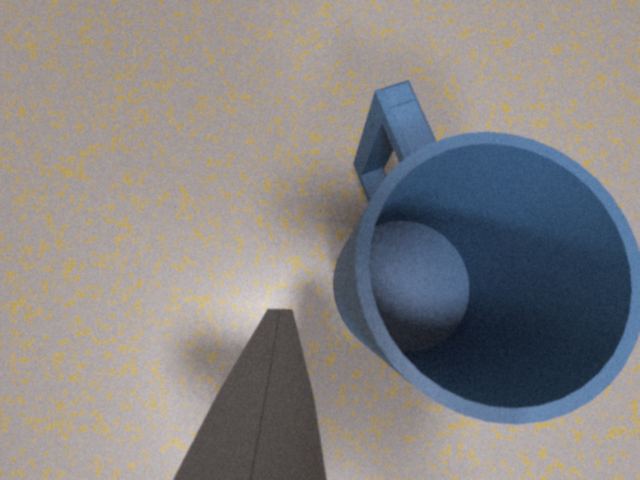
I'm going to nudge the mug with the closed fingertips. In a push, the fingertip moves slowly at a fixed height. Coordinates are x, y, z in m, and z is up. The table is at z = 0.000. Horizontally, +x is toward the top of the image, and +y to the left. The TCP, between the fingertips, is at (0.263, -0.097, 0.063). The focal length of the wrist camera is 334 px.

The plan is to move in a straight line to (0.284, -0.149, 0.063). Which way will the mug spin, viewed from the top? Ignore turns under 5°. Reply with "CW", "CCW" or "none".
none

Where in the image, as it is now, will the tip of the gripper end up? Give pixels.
(433, 264)

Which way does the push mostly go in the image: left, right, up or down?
right

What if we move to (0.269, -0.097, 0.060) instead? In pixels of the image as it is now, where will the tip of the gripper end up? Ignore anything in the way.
(281, 308)

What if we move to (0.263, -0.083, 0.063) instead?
(237, 326)
